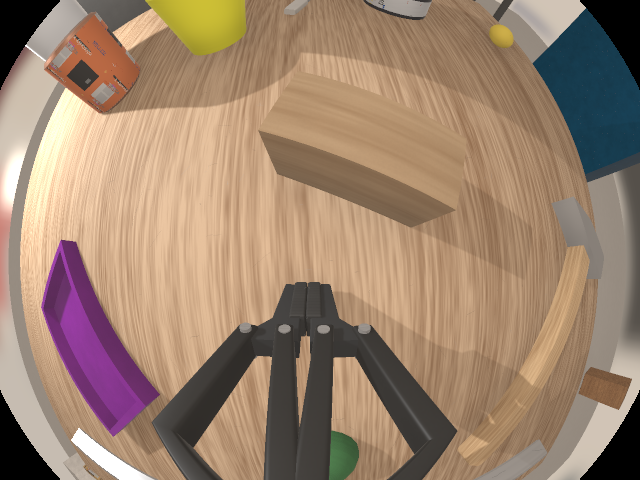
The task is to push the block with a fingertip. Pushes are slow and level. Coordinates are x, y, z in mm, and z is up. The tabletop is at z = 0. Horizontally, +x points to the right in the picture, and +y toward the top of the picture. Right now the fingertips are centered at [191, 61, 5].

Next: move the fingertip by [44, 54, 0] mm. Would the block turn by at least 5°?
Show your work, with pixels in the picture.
The push goes from [308, 291] to [385, 195].
In the picture, it goes mostly up.
The center of mass is at [363, 152]. Projected to the push's height, it's at [357, 168].
The push's line passes right of the center of mass.
Pushing up, right of the center of mass, turns it counterclockwise.
Answer: Yes.
